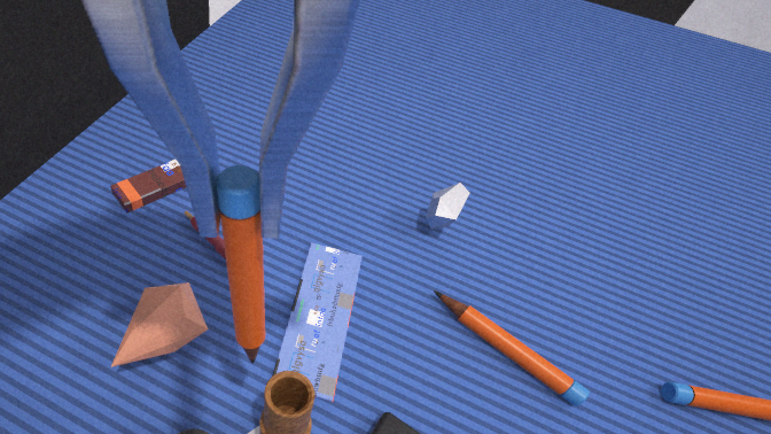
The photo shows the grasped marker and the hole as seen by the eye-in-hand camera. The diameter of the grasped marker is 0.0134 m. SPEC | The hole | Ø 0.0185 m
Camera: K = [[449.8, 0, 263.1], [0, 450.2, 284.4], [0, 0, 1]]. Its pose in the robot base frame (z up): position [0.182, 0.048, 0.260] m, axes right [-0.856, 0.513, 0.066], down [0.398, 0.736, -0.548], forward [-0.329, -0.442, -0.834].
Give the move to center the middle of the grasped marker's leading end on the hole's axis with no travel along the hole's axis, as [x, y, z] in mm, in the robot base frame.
[-7.9, 21.7, 2.2]

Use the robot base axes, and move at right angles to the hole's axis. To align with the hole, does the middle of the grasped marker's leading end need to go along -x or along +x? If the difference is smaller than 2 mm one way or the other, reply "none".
-x

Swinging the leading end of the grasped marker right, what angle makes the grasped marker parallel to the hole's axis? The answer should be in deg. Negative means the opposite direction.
-2

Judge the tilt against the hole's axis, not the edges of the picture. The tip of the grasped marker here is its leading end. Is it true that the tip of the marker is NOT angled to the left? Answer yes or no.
yes

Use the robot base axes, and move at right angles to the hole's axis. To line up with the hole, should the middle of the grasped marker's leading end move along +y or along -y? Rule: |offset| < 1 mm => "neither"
+y

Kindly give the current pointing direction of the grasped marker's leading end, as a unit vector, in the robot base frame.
[-0.03, 0.11, -0.99]

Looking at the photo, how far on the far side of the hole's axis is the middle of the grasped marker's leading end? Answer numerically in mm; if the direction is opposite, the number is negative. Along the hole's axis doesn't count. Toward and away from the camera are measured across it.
+13.5

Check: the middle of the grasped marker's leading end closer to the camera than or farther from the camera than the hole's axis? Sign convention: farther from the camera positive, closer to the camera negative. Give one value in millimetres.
+13.5
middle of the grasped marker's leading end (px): (252, 362)
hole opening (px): (289, 393)
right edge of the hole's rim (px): (308, 394)
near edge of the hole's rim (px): (289, 411)
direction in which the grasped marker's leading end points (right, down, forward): [0.02, 0.61, 0.79]
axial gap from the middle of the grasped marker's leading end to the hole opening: 3.4 mm
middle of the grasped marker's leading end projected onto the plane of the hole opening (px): (252, 365)
